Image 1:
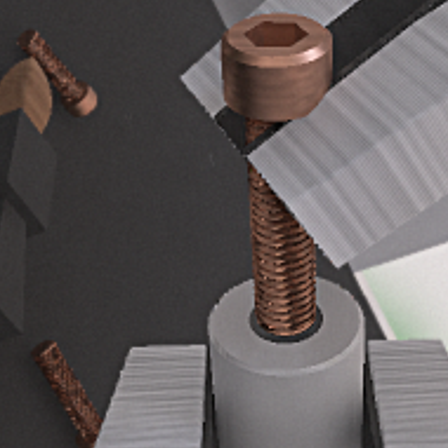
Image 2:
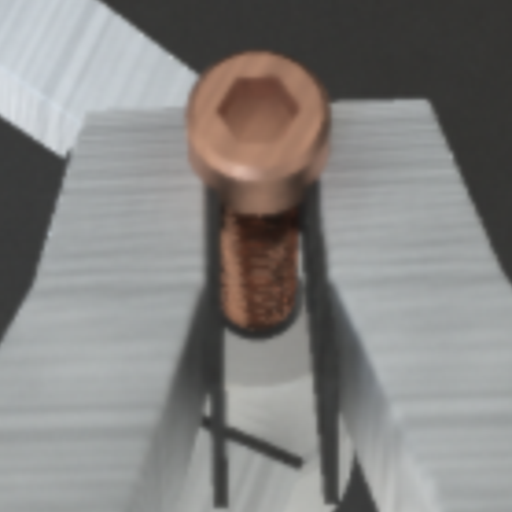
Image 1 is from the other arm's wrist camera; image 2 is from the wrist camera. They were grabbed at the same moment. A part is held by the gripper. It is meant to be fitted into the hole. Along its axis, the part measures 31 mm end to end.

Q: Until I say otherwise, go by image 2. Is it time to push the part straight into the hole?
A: Yes. It's lined up and straight, so slide it straight in.

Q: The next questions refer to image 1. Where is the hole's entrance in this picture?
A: (285, 318)

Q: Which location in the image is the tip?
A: (285, 317)

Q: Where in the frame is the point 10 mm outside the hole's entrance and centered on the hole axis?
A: (283, 236)

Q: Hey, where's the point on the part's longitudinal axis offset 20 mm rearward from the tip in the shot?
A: (279, 143)

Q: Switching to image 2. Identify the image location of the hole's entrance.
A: (257, 295)

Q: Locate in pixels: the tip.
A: (257, 294)

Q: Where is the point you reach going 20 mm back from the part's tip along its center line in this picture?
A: (258, 182)

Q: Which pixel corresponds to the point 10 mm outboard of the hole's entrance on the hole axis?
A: (257, 242)

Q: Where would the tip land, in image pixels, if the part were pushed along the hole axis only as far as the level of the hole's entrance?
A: (257, 295)

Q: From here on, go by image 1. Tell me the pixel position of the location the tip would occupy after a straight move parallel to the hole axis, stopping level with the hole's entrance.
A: (285, 318)
